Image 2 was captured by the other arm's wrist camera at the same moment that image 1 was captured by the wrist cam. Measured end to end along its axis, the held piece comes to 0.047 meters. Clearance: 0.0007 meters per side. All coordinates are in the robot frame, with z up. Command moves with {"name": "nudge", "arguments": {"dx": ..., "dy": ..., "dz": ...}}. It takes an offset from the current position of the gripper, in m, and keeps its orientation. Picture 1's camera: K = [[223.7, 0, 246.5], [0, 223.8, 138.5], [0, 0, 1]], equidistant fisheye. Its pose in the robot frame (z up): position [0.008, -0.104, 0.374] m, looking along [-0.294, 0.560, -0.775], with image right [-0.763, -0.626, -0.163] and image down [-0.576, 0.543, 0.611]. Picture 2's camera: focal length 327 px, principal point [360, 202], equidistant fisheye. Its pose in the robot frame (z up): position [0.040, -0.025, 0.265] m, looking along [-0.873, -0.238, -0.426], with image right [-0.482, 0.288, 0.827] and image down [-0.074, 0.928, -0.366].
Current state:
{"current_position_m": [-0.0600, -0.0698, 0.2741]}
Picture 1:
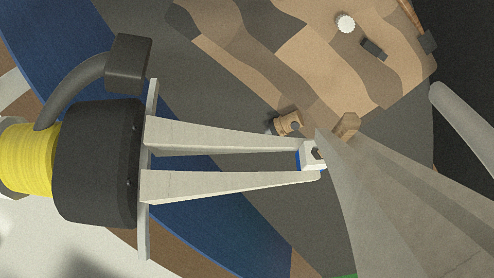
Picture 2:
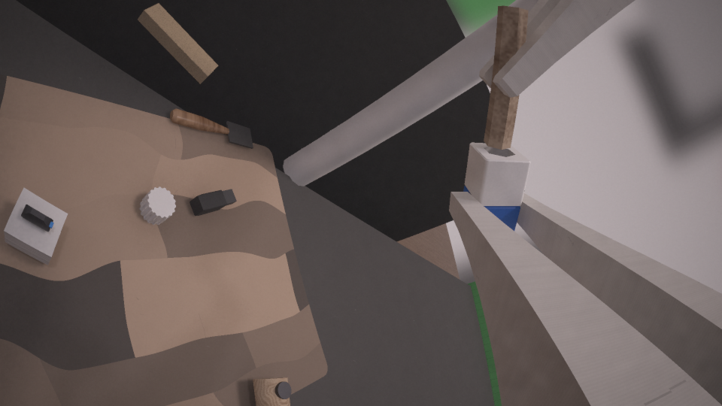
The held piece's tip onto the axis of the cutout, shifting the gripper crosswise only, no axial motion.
{"name": "nudge", "arguments": {"dx": 0.0025, "dy": 0.0021, "dz": 0.0005}}
